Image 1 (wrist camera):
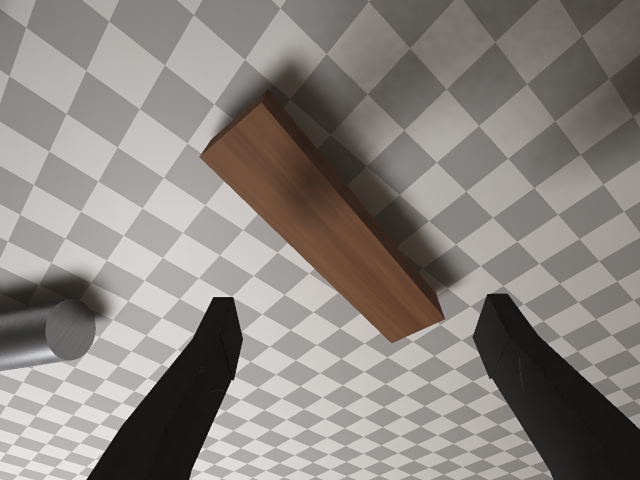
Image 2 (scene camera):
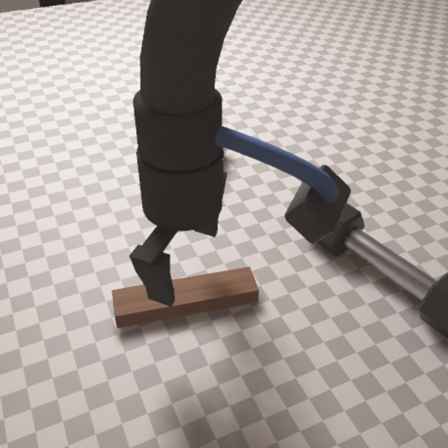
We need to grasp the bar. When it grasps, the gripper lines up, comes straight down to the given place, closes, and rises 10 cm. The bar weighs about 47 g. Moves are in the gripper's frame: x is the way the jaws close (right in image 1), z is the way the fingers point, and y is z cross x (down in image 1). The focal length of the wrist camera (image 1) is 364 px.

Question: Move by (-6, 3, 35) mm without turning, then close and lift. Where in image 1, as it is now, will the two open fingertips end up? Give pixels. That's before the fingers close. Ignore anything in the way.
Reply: (240, 262) and (434, 260)

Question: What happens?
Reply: The fingers miss it, and close on air.
